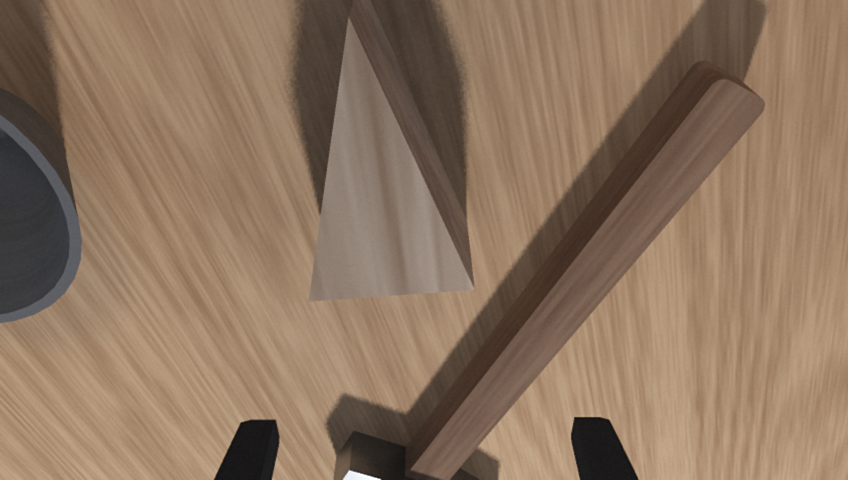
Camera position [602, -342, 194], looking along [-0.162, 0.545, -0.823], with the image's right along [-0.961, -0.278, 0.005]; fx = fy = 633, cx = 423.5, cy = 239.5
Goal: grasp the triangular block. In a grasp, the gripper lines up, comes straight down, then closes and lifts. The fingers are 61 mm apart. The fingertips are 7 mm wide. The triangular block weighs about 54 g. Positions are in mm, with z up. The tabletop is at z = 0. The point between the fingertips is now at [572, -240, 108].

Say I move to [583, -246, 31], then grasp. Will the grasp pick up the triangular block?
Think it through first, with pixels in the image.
Open fingertips: [292, 197] and [496, 196]
Their height above the table: 31 mm
Way in: clear.
The fingers overlap it by 8 mm from their tips.
Width at the pads: 35 mm
Once gripped, the pads press on it about 15° from head-on.
Weight: about 54 g
Center of mass: [382, 185], 3 mm horizontally from the middle of where it's gripped
The pads can hold that.
Answer: Yes
